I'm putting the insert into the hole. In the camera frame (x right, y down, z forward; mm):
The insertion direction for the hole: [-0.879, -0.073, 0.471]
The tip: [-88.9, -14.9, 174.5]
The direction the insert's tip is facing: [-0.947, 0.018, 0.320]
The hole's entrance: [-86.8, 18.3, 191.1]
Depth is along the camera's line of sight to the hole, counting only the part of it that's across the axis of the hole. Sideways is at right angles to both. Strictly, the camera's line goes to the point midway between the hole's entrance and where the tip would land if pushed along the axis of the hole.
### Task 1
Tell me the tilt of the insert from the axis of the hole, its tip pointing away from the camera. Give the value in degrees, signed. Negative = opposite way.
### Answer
-9
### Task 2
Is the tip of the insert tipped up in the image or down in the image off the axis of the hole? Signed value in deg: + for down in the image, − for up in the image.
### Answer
6
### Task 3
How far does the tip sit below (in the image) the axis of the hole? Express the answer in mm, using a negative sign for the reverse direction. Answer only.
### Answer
-32
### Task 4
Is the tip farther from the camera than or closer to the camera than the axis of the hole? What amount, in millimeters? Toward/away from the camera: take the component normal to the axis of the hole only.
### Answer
closer, 19 mm
